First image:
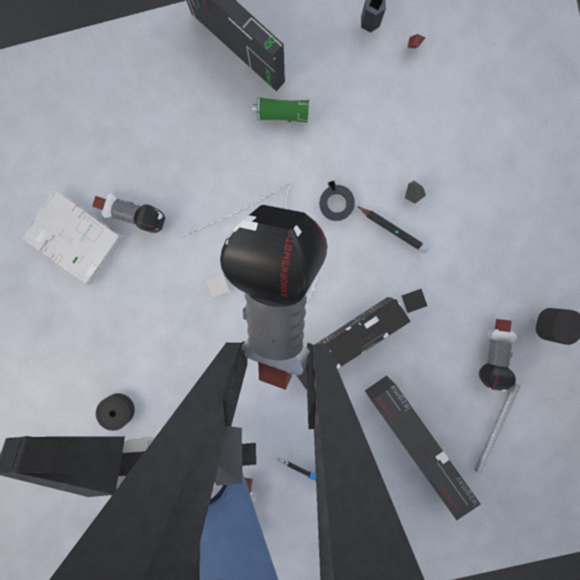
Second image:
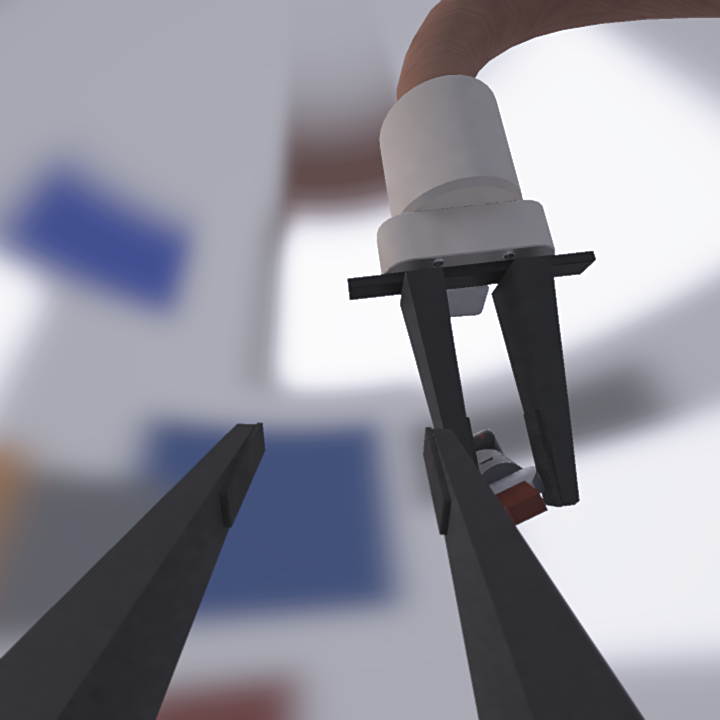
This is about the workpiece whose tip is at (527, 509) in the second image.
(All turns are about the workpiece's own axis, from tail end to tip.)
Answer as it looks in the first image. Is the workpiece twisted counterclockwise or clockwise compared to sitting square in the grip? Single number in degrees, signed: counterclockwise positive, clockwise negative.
-19.7
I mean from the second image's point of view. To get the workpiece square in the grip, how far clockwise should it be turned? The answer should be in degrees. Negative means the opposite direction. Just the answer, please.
19.7
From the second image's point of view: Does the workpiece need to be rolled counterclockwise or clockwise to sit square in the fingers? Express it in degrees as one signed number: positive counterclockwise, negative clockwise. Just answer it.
-19.7
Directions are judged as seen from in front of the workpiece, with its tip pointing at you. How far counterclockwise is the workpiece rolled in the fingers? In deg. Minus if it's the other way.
19.7
